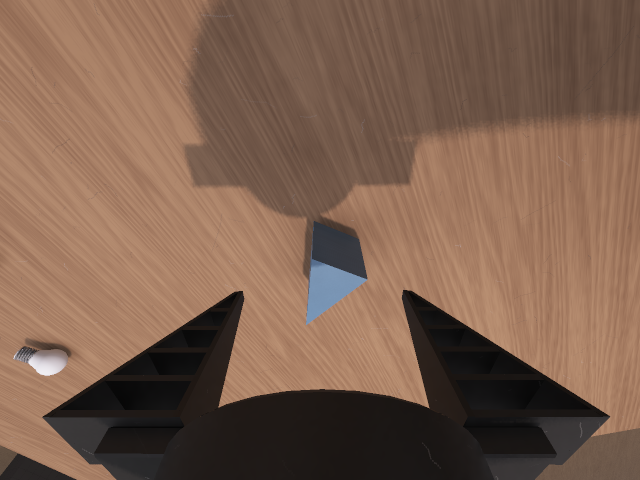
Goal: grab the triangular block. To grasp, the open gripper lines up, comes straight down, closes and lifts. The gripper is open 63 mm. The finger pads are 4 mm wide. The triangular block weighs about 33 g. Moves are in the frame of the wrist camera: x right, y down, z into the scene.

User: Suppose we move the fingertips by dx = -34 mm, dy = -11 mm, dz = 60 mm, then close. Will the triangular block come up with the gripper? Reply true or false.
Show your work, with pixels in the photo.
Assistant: Open fingertips: (214, 257) and (317, 256)
Their height above the table: 26 mm
Way in: a finger hits the triangular block at (322, 276).
Answer: false

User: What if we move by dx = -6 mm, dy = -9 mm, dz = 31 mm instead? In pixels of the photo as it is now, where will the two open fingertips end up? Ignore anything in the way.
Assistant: (248, 265) and (373, 264)

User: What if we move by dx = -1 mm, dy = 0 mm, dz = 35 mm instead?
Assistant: (260, 281) and (381, 281)

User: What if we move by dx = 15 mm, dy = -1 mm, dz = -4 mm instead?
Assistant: (280, 294) and (445, 293)

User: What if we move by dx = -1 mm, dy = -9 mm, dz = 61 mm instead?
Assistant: (268, 261) and (371, 260)
